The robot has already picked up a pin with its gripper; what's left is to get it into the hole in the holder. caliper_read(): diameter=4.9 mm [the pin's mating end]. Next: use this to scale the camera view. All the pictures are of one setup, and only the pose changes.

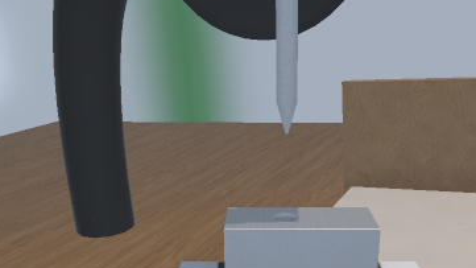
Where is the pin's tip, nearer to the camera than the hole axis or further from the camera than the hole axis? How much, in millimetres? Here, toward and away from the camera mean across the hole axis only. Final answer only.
Further, 1.9 mm
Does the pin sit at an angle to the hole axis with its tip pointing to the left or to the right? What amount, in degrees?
Right, 1°
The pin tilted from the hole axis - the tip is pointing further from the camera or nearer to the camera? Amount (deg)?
0°
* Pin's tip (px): x=286, y=133
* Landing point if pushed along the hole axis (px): x=285, y=214

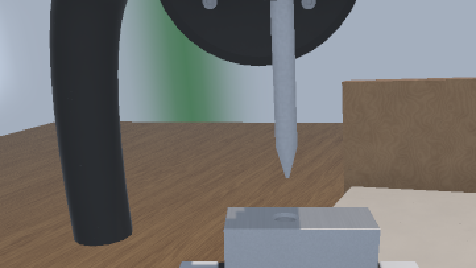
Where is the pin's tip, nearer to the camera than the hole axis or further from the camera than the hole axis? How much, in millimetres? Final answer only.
Nearer, 5.9 mm
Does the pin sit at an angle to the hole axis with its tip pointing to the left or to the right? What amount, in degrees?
Right, 3°
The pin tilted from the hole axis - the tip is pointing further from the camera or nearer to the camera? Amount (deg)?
0°
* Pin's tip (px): x=287, y=177
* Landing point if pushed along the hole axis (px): x=286, y=225

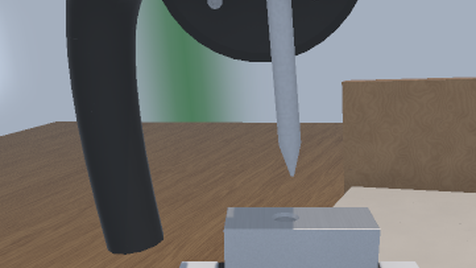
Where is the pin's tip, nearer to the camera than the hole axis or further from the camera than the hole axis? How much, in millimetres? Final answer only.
Nearer, 9.4 mm
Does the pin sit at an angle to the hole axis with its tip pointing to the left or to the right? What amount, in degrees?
Right, 5°
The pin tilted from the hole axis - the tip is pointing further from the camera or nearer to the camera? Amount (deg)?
Further, 1°
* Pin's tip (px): x=292, y=175
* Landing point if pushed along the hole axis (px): x=291, y=231

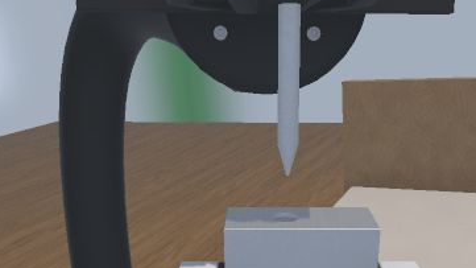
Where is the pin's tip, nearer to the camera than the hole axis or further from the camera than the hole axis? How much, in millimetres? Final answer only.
Nearer, 1.9 mm
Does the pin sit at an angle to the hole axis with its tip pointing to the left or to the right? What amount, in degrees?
0°
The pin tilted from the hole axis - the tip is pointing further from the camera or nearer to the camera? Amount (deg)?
Nearer, 7°
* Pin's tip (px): x=287, y=175
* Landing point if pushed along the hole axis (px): x=286, y=219

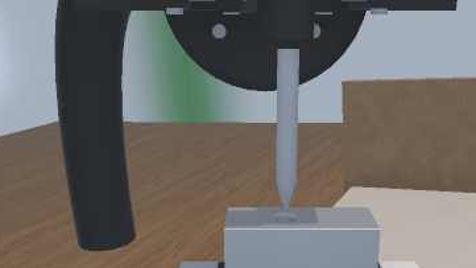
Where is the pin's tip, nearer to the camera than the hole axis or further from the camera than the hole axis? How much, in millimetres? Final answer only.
0.0 mm
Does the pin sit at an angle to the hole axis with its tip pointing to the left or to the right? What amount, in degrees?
0°
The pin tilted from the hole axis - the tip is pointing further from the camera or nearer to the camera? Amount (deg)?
0°
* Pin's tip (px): x=285, y=209
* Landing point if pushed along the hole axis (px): x=285, y=217

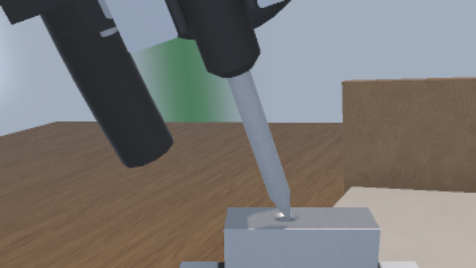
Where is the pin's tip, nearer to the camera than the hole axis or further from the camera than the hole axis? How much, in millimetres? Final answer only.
Nearer, 6.3 mm
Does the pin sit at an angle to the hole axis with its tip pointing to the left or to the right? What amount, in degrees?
Right, 16°
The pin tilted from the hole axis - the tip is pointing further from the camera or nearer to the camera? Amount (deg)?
Further, 17°
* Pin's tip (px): x=288, y=218
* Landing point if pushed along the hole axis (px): x=288, y=226

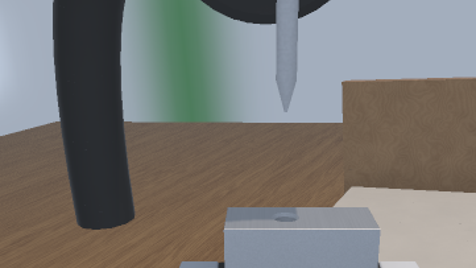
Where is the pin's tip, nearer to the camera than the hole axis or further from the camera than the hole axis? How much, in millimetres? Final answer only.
Further, 3.8 mm
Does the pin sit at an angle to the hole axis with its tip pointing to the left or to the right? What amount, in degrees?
0°
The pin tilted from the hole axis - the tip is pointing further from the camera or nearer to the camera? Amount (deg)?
Further, 1°
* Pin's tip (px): x=285, y=111
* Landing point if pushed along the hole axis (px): x=284, y=212
